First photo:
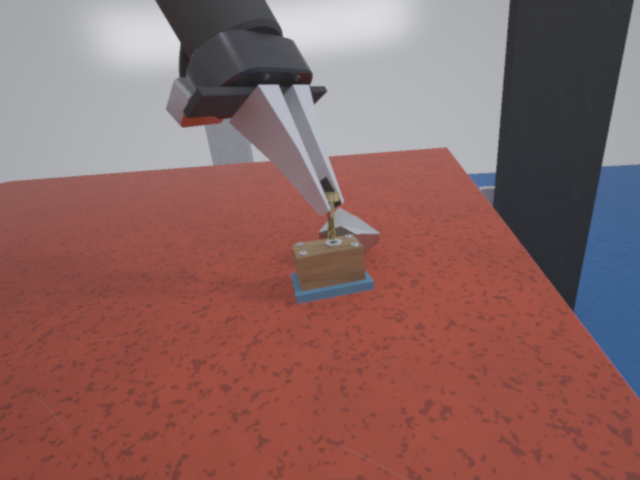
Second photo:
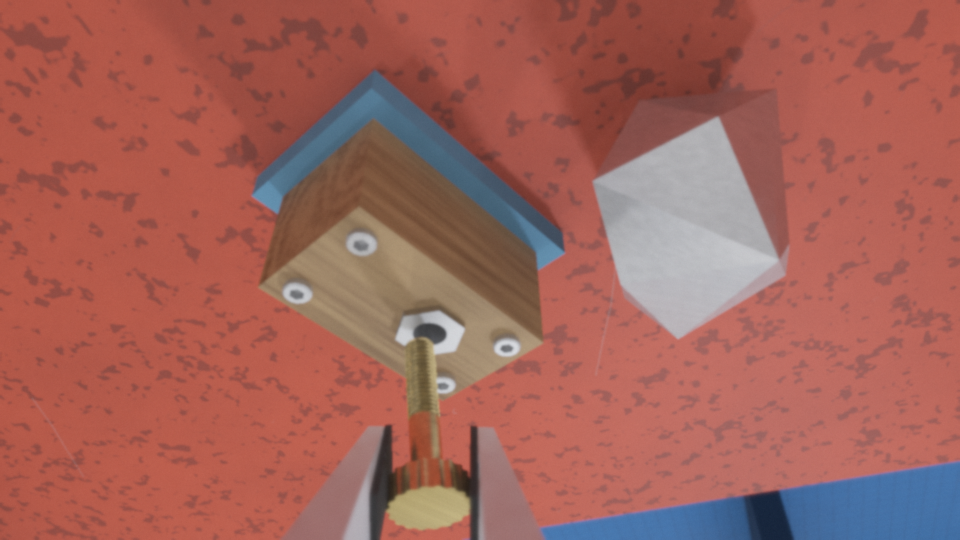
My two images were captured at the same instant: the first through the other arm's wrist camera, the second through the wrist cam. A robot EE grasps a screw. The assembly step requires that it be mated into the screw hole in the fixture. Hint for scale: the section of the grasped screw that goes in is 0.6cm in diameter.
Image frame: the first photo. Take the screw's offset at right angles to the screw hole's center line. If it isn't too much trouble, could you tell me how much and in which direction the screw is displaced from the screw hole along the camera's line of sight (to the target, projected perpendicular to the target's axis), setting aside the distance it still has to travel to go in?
1.7 mm toward the camera

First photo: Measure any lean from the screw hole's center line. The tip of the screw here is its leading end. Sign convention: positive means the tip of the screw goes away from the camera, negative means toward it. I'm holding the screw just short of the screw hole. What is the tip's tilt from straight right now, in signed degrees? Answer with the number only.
-4.9

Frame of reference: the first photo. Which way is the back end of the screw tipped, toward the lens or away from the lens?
Away from the lens

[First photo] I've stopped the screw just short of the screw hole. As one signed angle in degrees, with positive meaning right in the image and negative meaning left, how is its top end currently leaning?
3.0°

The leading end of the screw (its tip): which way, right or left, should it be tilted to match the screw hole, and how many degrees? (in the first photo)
Right, 3.0°

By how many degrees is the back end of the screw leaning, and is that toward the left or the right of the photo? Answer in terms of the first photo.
3.0°, toward the right.

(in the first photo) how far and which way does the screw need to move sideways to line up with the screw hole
1.1 mm right
